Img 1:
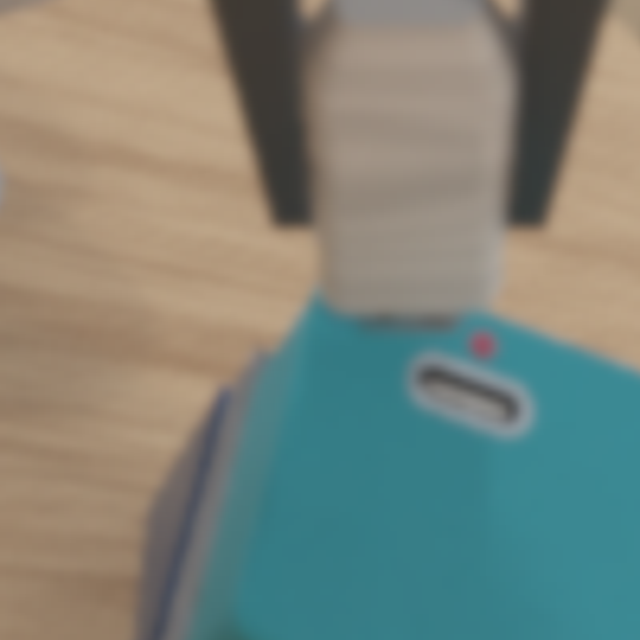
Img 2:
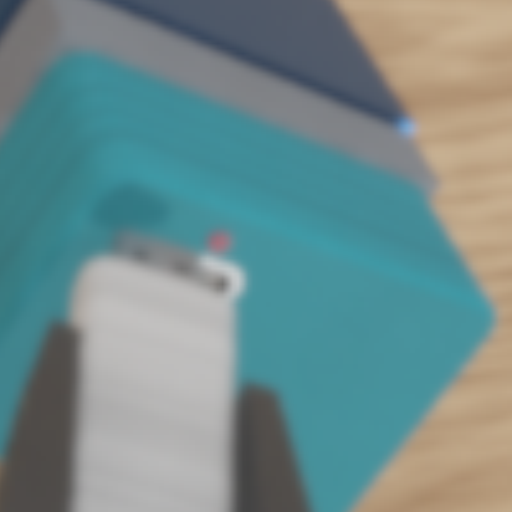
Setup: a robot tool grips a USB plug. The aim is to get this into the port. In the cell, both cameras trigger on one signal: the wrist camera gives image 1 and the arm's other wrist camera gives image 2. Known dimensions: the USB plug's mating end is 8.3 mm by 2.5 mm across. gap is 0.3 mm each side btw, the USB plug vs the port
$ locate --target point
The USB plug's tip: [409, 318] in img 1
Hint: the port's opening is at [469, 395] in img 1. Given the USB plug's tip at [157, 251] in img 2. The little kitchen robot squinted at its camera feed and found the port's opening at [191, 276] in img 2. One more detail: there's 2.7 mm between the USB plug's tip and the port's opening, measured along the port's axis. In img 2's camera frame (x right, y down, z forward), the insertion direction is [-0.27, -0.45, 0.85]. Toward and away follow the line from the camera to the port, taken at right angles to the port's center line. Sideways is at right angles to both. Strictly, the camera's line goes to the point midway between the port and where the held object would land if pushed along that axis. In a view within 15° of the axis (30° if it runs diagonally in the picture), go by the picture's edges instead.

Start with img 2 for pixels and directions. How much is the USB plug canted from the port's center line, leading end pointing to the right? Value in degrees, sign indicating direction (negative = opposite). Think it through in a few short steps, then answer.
Leading end at [157, 251]
30 mm back along its center line: [140, 492]
If it were straight, that would be at [264, 511]
The difference has a component of 106.1 px to the left
At about 13.68 px/mm, that's 106.1 / 13.68 = 7.8 mm
Its rear end leans asin(7.8 / 30) = 15° that way, so its leading end points to the right
Answer: 15

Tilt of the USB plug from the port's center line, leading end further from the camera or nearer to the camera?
further

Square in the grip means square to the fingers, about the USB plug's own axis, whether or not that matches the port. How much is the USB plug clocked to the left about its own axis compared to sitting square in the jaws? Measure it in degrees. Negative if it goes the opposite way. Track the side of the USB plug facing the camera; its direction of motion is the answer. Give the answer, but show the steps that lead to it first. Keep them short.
Across its leading end, its midline runs from [113, 237] to [201, 265]
Square in the fingers, that would run from [113, 236] to [201, 265]
So it's rolled about 1° to the left
Answer: 1

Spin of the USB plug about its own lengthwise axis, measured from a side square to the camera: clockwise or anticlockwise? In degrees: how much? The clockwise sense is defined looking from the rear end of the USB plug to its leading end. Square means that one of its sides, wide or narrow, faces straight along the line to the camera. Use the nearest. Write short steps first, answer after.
Across its leading end, its midline runs from [113, 237] to [201, 265]
Square to the camera, that would run from [110, 247] to [204, 254]
So it's rolled about 16° clockwise
Answer: 16° clockwise

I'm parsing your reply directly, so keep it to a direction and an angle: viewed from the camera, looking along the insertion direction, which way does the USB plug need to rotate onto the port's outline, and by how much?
clockwise 14°

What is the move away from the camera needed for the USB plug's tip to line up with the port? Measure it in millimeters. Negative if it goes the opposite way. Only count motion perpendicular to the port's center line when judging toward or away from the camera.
6.9

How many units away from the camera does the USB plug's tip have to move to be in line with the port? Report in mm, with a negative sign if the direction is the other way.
6.9

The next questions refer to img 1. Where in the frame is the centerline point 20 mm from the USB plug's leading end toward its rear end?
[409, 189]

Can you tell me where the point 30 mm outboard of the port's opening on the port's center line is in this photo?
[623, 212]

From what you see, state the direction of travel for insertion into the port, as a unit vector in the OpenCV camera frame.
[-0.32, 0.19, 0.93]

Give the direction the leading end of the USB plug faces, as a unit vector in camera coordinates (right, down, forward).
[0.00, 0.19, 0.98]

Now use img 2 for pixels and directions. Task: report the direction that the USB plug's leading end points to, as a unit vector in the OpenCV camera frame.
[0.03, -0.38, 0.93]

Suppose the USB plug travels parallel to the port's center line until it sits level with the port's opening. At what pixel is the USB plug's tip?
[149, 231]

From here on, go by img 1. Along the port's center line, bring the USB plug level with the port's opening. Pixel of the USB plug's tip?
[398, 333]
